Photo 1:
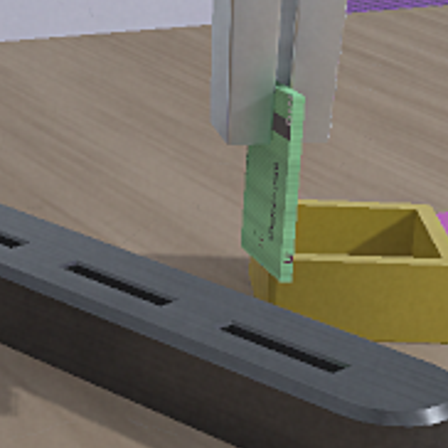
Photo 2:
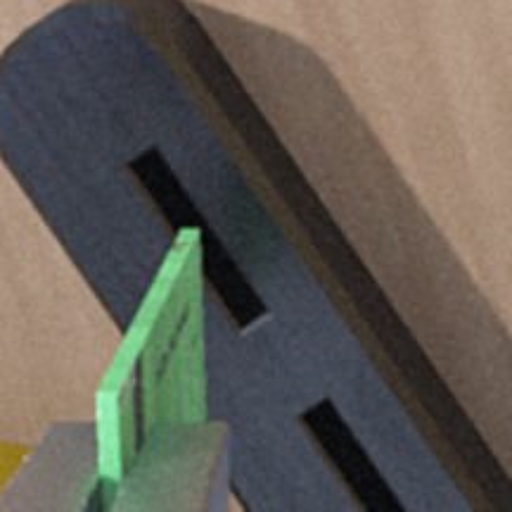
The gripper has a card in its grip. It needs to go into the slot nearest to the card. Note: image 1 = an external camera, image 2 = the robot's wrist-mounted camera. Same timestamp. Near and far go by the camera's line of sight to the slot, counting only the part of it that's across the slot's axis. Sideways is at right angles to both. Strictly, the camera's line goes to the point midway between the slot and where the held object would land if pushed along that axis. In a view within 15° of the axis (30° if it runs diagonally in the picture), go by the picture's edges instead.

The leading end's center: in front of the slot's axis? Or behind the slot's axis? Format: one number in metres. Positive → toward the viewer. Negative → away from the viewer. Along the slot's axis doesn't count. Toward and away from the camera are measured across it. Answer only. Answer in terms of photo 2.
-0.0028
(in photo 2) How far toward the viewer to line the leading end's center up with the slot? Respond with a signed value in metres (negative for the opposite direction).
0.0028
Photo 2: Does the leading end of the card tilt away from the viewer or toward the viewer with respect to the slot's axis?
toward
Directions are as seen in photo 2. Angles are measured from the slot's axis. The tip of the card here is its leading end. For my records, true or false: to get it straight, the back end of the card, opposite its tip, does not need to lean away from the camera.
True
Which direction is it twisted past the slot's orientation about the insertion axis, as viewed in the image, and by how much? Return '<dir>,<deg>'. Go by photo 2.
clockwise,34
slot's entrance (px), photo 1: [280, 345]
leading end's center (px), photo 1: [265, 264]
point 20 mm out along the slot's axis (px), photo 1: [289, 238]
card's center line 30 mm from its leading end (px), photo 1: [277, 95]
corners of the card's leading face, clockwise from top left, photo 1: [240, 247], [251, 247], [291, 282], [279, 282]
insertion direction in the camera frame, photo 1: [-0.05, 0.96, 0.29]
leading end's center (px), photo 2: [194, 323]
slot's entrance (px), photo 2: [197, 241]
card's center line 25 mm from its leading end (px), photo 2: [133, 461]
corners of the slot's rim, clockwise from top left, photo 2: [127, 167], [154, 149], [267, 314], [240, 332]
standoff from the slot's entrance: 0.0136 m
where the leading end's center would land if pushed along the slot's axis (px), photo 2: [217, 274]
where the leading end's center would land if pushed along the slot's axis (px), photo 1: [259, 336]
